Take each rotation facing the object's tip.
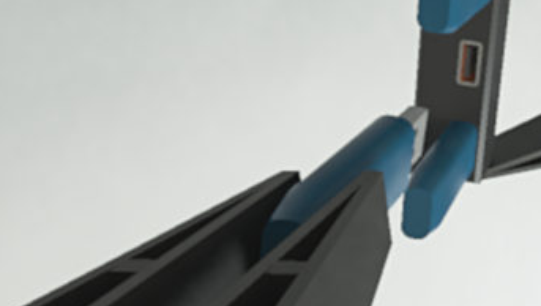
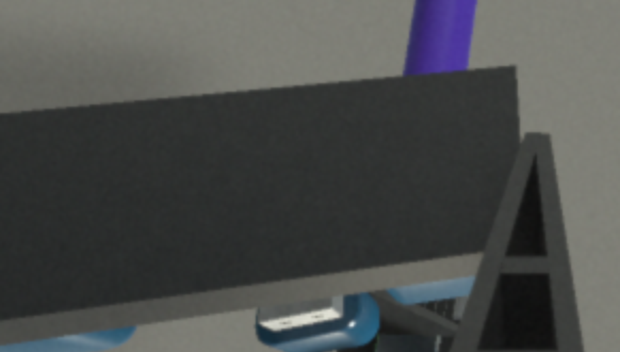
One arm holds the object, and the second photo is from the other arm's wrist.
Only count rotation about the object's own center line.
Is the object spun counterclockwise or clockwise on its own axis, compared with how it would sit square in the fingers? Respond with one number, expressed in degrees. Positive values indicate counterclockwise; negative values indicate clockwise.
+13

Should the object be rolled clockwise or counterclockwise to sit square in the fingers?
clockwise
